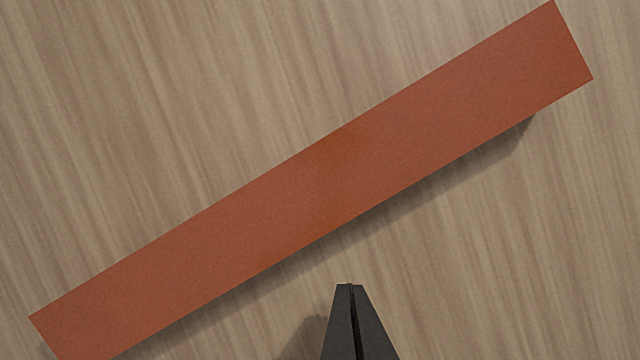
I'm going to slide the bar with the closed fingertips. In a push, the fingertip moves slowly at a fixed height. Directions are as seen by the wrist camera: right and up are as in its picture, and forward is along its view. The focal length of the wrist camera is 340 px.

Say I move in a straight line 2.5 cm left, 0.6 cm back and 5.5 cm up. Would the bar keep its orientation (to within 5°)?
No.

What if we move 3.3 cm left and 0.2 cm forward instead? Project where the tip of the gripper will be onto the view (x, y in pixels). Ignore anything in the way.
(270, 292)

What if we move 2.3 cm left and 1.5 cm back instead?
(292, 307)

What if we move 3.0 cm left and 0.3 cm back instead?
(276, 296)
